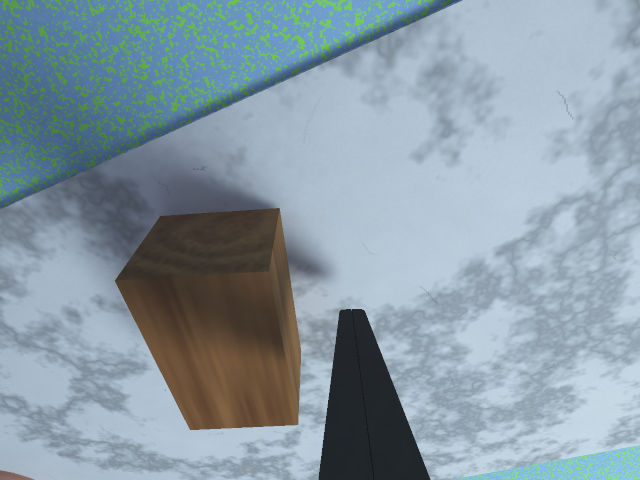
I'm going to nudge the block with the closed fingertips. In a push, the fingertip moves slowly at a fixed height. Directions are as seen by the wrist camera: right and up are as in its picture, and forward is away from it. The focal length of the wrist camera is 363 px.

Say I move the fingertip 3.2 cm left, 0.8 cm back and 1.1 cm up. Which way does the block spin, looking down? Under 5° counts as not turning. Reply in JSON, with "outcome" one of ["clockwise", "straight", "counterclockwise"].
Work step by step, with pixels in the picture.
The push goes from (351, 313) to (255, 283).
In the picture, it goes mostly left.
The center of mass is at (232, 325). Projected to the push's height, it's at (234, 318).
The push's line passes above the center of mass.
Pushing left, above the center of mass, turns it counterclockwise.
Answer: {"outcome": "counterclockwise"}
